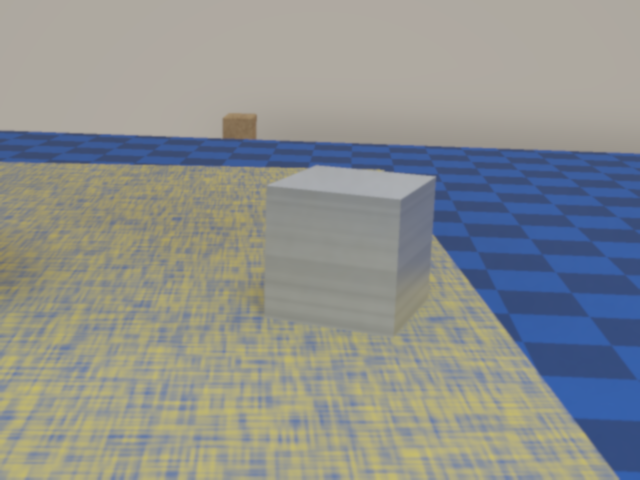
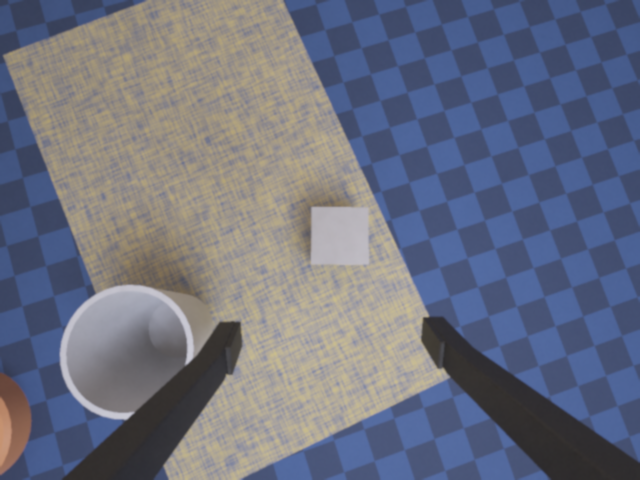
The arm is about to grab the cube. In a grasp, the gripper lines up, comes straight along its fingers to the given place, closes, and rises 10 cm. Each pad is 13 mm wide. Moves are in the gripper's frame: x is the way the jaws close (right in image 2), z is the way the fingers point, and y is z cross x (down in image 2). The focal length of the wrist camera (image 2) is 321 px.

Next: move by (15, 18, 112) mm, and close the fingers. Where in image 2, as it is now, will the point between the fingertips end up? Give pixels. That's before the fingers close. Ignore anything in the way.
(340, 277)

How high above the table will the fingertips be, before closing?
13 mm

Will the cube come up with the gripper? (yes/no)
no

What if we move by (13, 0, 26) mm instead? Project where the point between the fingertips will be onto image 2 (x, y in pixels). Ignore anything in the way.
(352, 305)

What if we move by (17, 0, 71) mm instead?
(350, 275)

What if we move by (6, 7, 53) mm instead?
(335, 296)

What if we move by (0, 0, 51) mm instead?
(326, 287)

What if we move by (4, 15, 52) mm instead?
(332, 308)

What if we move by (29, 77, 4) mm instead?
(384, 451)

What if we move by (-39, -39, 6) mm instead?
(246, 249)

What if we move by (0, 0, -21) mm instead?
(336, 359)
